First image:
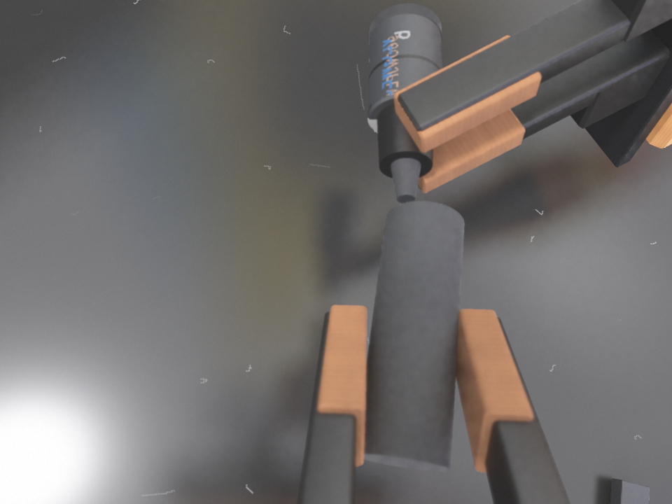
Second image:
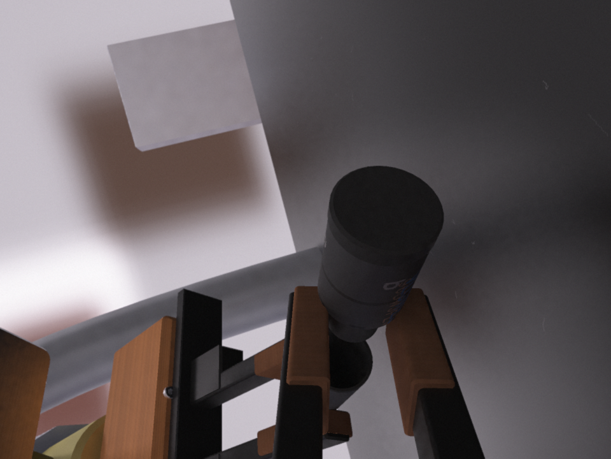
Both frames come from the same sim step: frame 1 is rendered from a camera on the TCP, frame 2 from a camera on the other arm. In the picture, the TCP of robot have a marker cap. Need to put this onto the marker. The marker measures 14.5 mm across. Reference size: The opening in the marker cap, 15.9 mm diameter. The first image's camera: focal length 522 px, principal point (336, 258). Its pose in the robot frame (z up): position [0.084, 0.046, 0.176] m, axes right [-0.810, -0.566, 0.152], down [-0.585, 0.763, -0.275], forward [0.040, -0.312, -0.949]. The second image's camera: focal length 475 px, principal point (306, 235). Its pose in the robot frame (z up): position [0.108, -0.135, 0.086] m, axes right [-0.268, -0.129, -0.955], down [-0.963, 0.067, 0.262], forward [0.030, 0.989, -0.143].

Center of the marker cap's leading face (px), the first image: (424, 221)
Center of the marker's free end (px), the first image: (405, 199)
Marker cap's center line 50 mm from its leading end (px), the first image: (402, 450)
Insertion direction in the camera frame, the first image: [0.04, -0.93, 0.37]
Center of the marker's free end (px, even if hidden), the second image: (347, 332)
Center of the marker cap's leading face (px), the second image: (340, 357)
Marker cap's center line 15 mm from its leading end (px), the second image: (330, 371)
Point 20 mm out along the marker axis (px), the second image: (338, 361)
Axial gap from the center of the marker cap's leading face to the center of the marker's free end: 6.6 mm
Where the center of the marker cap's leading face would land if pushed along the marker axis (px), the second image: (343, 348)
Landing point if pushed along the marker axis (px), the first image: (424, 195)

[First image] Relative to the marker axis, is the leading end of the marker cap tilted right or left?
Right

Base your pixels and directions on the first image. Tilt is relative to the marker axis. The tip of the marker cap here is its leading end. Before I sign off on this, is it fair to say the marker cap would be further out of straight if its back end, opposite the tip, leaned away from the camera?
No

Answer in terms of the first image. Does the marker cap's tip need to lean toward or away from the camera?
It needs to lean toward the camera.

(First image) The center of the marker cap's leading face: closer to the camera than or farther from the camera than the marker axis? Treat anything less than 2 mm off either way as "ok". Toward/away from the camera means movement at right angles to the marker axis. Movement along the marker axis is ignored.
ok

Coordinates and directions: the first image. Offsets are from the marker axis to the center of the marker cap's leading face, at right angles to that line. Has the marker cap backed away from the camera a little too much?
No

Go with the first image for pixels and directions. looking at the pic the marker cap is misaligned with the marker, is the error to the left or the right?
to the right

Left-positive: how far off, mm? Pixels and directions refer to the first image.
-4.2 mm
